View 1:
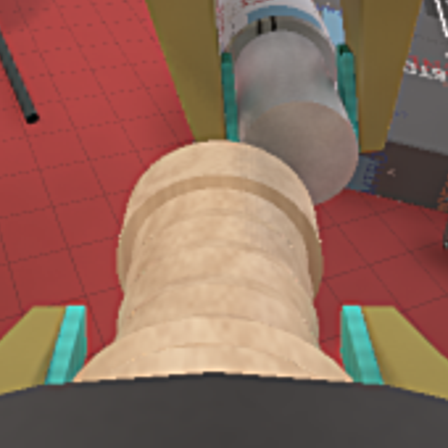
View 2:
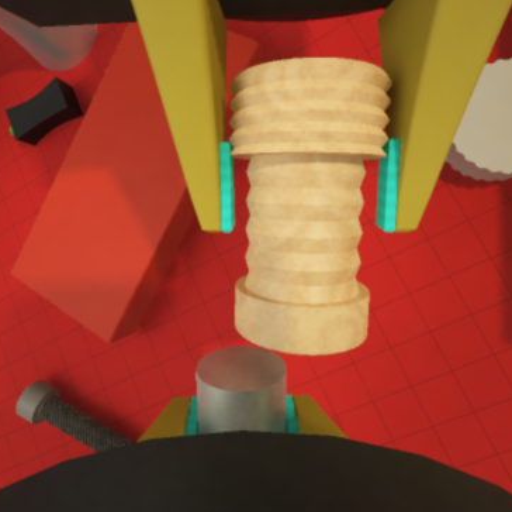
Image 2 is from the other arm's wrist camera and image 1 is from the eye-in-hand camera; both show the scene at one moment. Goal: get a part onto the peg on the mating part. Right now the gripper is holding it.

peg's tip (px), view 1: (299, 155)
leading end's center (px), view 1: (220, 224)
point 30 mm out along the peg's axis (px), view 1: (333, 295)
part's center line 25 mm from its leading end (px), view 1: (216, 363)
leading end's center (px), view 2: (299, 325)
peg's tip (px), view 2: (241, 366)
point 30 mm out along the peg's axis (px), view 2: (238, 213)
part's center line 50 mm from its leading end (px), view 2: (307, 83)
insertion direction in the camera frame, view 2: [0.02, 0.99, 0.13]
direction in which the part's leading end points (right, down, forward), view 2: [-0.01, 0.99, 0.12]
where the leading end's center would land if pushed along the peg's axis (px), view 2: (299, 347)
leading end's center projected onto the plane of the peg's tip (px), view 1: (220, 205)
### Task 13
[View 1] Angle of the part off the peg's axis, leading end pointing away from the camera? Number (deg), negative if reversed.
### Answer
-1
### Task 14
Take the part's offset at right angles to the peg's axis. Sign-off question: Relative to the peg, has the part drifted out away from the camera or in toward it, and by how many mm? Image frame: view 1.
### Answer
Out away from the camera, 7 mm
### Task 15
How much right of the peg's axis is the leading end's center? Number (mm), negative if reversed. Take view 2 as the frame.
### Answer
12
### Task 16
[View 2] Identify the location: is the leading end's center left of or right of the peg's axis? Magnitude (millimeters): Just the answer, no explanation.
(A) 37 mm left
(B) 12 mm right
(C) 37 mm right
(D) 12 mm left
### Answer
B
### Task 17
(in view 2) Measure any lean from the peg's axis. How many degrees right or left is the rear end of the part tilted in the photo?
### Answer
2° right.
